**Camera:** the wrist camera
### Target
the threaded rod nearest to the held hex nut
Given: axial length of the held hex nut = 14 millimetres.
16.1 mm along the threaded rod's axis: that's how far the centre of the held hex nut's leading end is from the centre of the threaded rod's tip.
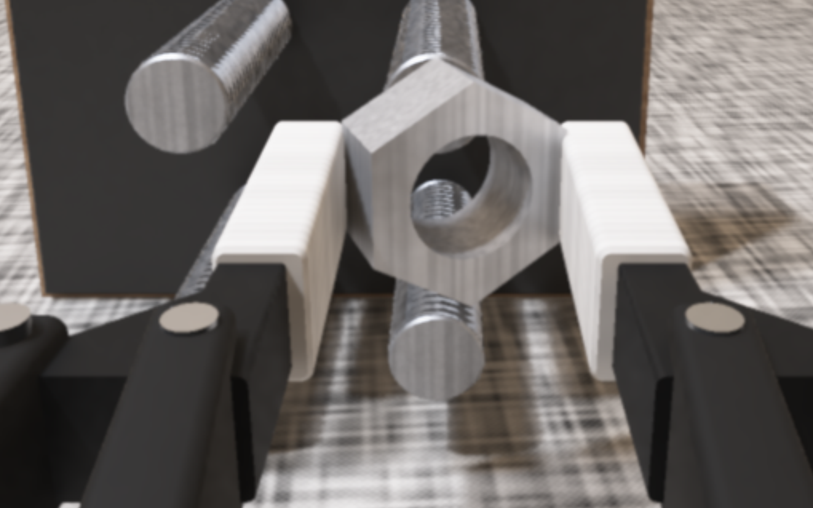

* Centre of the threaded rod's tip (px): x=435, y=105
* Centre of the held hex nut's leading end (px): x=434, y=163
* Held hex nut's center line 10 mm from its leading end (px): x=462, y=188
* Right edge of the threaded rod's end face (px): x=483, y=107
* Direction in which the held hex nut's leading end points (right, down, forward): [-0.36, -0.28, 0.89]
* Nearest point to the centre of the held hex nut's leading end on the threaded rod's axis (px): x=433, y=138
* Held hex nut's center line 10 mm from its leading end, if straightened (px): x=433, y=189
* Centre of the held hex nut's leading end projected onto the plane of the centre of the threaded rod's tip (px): x=436, y=128
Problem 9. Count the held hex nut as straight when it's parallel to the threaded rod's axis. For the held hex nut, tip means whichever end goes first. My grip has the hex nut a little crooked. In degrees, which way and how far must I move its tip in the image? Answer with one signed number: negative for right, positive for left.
-20.9°
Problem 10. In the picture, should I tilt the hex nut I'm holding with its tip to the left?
No
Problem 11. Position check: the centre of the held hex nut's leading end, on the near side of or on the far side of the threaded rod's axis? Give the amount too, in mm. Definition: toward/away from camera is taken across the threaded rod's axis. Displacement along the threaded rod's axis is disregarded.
Far side, 3.5 mm
